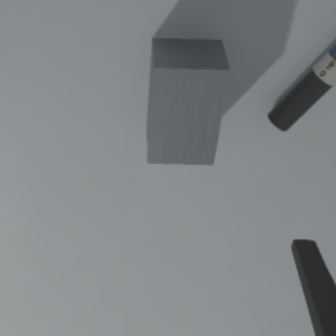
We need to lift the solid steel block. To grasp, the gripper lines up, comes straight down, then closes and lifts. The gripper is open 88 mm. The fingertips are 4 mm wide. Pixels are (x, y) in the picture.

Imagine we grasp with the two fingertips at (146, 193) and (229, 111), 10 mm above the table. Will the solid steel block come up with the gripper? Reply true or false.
false
